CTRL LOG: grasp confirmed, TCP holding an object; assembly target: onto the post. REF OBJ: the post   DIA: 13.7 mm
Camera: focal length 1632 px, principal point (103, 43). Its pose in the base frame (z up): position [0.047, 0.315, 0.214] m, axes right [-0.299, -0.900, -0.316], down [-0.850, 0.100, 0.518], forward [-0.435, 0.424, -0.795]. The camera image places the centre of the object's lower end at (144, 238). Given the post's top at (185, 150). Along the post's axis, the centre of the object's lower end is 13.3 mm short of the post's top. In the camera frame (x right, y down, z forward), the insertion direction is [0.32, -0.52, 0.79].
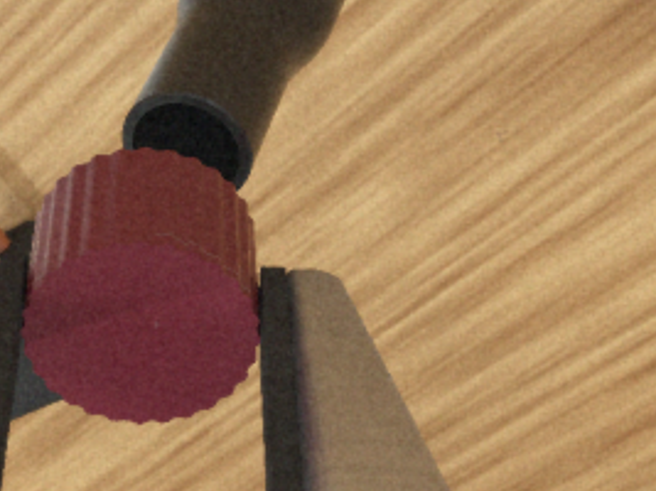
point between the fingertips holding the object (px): (142, 279)
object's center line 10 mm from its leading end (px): (141, 307)
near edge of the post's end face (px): (209, 101)
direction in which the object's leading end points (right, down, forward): [0.05, -0.52, 0.85]
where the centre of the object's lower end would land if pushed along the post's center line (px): (183, 157)
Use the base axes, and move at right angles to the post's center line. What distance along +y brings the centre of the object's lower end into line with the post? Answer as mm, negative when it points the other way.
0
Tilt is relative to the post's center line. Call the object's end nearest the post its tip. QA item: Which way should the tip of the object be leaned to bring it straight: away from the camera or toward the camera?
The tip should be leaned 7° toward the camera.
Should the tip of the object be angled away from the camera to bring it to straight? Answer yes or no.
no
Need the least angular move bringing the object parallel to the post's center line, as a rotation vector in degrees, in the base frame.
[-15, 3, 0]
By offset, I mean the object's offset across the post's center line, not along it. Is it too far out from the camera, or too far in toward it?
Too far out from the camera, 1 mm.
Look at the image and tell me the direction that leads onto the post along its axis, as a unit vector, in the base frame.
[0.00, 0.00, -1.00]
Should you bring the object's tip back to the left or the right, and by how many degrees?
The right, 14°
